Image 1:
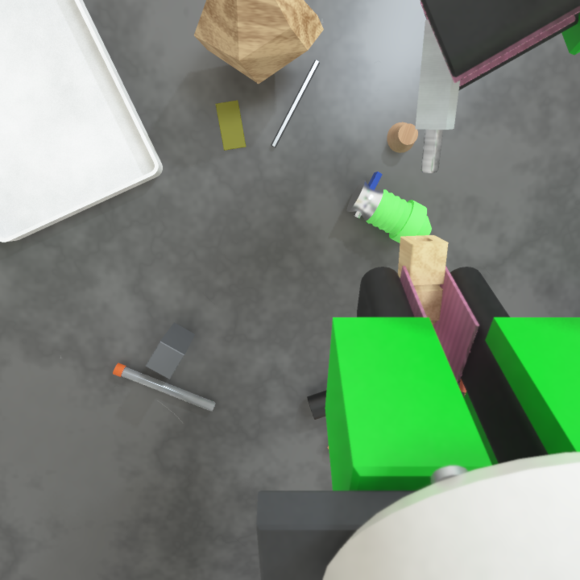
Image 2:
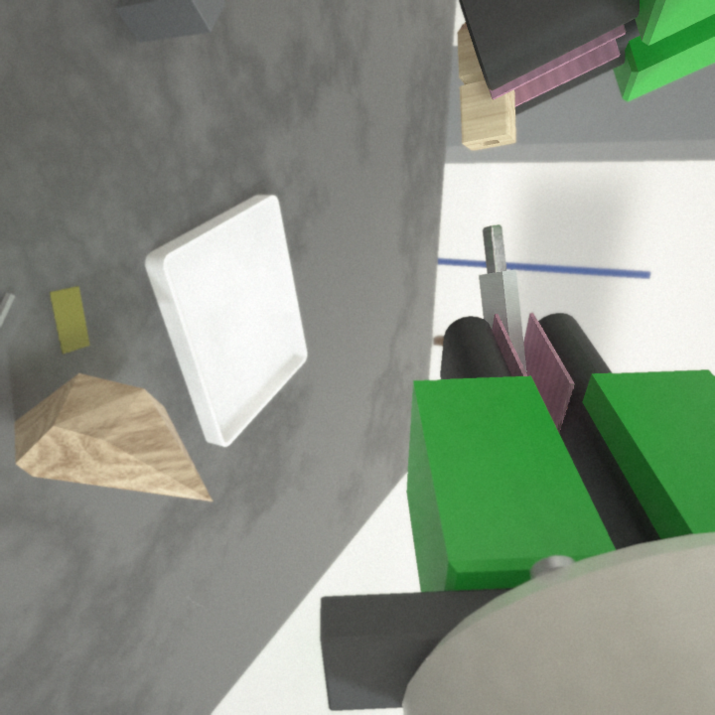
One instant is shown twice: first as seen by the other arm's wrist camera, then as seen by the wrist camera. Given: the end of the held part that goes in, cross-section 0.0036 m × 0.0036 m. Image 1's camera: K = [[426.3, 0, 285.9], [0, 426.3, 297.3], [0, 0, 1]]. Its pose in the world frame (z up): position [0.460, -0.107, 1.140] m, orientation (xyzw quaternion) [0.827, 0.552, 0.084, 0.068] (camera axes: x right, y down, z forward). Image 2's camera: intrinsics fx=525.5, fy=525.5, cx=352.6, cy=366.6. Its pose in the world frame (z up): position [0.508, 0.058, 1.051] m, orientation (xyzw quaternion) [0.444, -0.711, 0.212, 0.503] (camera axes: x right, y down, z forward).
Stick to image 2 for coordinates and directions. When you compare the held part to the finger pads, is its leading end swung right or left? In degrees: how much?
Left, 6 deg

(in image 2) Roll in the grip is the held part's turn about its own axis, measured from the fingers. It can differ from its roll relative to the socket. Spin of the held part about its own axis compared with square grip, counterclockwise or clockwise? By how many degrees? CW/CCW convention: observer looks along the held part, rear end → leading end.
Clockwise, 24 deg

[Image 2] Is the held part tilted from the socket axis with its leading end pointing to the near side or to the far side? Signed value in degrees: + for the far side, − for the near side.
0

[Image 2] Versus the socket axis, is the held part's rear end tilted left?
No

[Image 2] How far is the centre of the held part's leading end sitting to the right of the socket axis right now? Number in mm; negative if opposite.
0
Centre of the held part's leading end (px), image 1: (429, 172)
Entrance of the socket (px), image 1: (423, 239)
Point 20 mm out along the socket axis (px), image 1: (430, 164)
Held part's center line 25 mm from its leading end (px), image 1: (441, 64)
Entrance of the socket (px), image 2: (489, 142)
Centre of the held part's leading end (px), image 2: (491, 225)
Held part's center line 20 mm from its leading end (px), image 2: (501, 312)
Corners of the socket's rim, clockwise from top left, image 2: (478, 142), (496, 139), (500, 142), (482, 146)
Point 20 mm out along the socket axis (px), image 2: (492, 234)
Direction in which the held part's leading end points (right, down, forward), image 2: [-0.15, -0.98, -0.15]
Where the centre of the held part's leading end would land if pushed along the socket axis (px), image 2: (488, 142)
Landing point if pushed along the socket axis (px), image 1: (423, 239)
